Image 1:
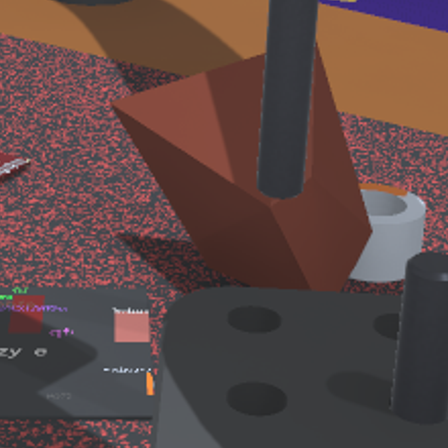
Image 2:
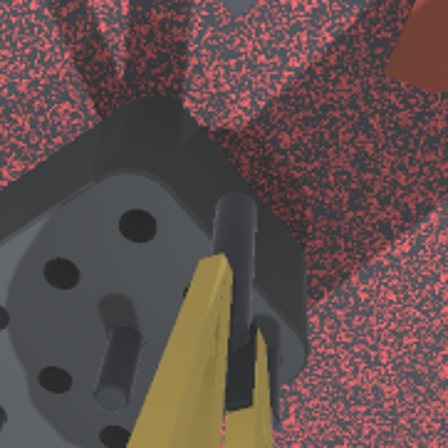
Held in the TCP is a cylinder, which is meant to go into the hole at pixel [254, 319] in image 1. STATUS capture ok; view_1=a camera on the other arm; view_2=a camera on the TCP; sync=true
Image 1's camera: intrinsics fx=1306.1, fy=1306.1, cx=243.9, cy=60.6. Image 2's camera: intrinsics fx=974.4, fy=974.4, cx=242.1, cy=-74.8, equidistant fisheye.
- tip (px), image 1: (279, 191)
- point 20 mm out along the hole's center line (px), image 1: (262, 203)
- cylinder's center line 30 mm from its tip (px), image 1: (292, 26)
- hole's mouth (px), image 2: (137, 226)
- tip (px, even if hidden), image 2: (236, 207)
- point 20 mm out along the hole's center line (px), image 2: (124, 274)
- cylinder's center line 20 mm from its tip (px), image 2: (231, 258)
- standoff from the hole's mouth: 0.0116 m
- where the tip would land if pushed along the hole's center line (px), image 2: (239, 181)
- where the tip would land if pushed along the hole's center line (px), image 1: (274, 251)
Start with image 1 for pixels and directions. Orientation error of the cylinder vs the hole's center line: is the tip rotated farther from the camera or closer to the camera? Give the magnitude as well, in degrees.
0°
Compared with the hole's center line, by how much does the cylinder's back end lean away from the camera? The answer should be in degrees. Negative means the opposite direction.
0
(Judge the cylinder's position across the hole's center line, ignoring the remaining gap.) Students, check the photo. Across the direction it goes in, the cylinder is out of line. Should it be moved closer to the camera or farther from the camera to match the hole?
Closer
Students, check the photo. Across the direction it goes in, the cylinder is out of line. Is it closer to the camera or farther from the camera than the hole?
Farther
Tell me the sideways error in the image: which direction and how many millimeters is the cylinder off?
Right, 2.6 mm
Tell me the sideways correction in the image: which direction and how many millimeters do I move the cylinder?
Left, 2.6 mm
